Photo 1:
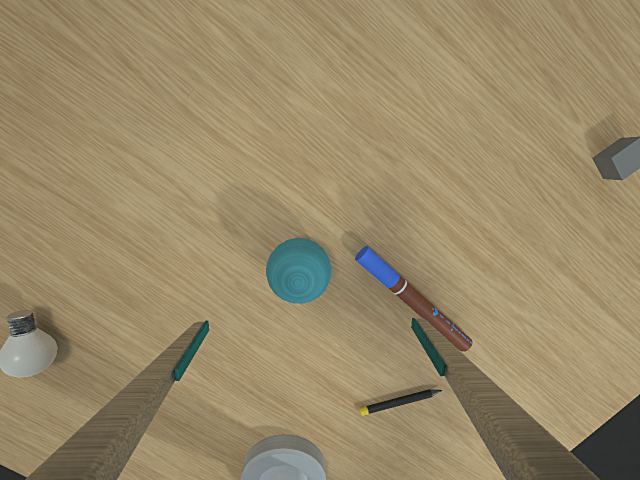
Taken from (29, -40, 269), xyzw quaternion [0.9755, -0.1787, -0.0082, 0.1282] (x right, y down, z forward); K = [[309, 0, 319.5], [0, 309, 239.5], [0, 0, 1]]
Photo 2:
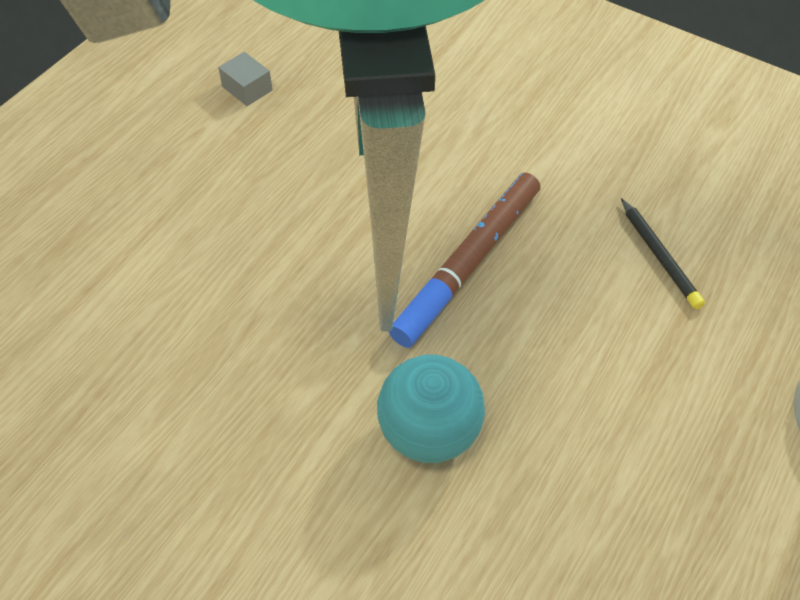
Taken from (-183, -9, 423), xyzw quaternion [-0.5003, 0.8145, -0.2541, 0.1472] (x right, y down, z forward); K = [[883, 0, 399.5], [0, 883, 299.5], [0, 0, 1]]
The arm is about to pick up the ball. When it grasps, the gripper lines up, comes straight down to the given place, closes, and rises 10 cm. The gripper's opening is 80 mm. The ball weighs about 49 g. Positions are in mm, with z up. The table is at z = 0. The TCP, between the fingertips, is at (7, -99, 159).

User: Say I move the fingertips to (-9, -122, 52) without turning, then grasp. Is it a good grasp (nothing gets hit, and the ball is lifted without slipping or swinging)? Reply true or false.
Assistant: false

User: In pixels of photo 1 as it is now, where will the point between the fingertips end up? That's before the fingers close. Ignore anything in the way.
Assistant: (302, 283)

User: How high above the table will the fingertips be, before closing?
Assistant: 52 mm

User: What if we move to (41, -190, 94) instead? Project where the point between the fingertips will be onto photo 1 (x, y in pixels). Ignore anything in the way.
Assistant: (407, 371)

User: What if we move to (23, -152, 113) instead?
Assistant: (369, 352)
